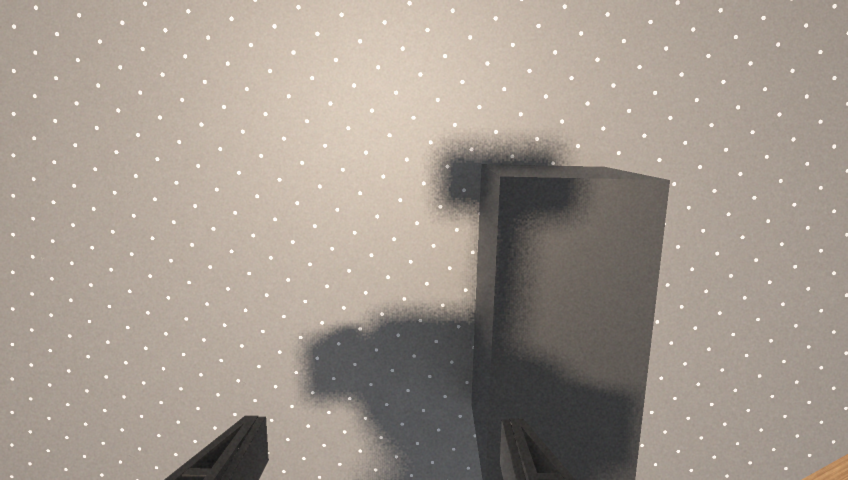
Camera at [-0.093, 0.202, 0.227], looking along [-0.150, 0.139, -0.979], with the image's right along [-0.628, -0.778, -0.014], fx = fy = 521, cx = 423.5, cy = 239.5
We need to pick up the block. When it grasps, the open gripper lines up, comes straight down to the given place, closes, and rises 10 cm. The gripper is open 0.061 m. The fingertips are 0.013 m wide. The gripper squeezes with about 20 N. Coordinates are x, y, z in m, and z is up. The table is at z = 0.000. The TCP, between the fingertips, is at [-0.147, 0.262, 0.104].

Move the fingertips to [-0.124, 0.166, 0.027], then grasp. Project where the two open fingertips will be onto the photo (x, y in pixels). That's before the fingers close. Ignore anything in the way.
[477, 131] and [640, 132]

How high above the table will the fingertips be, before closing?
0.027 m

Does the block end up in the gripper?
No.

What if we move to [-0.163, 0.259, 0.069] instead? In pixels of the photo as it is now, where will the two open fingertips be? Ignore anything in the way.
[336, 406] and [520, 409]

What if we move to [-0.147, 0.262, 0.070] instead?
[300, 377] and [486, 379]
